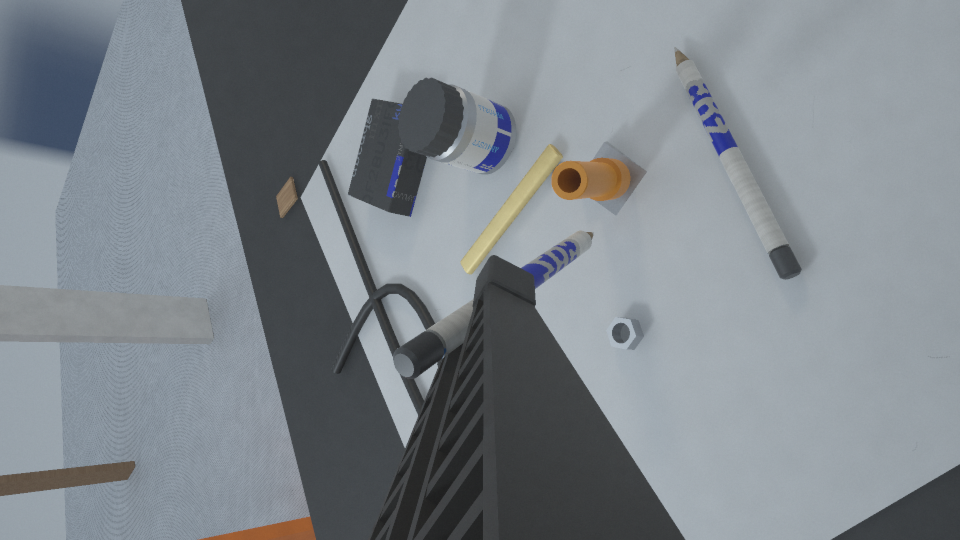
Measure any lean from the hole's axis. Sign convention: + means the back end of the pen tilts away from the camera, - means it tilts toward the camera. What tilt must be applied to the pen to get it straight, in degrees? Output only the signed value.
-7
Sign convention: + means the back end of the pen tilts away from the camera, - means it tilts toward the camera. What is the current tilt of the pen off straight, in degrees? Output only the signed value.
+7
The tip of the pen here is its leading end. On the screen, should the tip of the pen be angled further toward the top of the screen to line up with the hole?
No
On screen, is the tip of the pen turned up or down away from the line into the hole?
up
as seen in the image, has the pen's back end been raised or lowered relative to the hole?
it's been lowered.
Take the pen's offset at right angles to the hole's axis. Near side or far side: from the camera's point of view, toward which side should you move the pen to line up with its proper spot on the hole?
Far side
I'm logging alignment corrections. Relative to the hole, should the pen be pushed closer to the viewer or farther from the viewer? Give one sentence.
It should be pushed farther from the viewer.
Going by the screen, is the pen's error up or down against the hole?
The error is down on the screen.
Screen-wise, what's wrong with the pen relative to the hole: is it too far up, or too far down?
It's too far down on the screen.
